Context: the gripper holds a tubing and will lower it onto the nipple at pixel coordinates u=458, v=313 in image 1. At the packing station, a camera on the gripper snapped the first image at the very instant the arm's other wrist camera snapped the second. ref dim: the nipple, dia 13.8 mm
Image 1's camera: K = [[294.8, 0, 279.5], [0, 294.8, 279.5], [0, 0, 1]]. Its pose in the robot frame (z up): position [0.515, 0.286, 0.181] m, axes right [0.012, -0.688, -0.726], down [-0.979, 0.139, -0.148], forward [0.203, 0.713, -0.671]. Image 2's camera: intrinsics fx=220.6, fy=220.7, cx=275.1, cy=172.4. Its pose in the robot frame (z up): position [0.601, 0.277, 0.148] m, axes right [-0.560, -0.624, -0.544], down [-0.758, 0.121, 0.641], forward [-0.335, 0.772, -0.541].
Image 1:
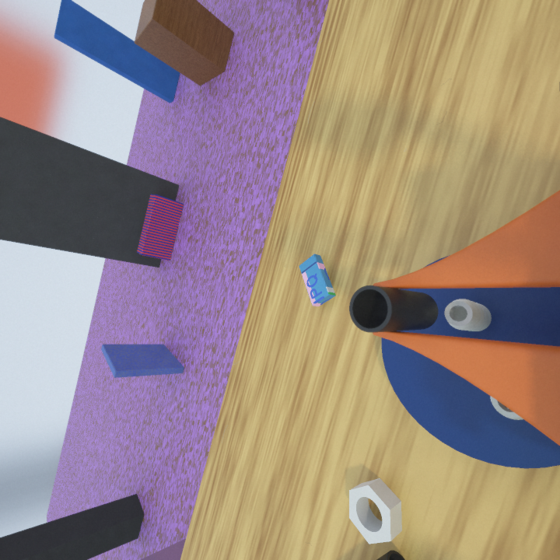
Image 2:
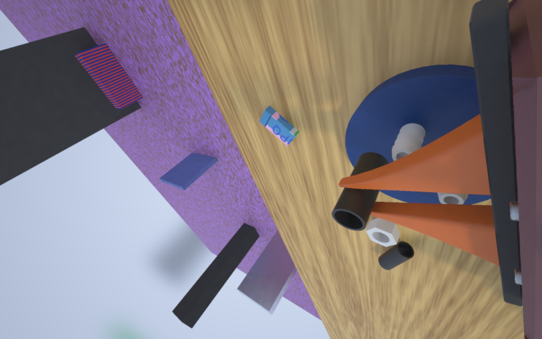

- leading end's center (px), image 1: x=418, y=310
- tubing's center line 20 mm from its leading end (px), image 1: x=398, y=309
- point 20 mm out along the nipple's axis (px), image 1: x=441, y=309
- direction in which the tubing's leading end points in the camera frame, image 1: [0.73, 0.09, 0.67]
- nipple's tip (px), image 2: x=402, y=157
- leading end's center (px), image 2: x=373, y=162
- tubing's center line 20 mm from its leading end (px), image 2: x=362, y=187
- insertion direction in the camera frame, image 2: [0.54, -0.64, 0.54]
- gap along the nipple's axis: 3.4 mm
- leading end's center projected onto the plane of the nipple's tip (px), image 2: x=375, y=159
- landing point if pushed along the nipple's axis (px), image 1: x=421, y=311

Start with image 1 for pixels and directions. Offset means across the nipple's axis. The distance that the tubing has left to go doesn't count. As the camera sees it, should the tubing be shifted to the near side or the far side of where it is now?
the near side

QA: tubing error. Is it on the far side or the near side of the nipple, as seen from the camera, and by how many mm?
Far side, 14.9 mm

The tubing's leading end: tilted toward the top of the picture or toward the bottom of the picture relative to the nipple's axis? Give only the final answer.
up

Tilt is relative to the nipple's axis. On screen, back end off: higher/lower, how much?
Lower, 4°

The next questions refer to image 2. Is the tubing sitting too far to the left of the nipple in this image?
Yes

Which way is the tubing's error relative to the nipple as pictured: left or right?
Left
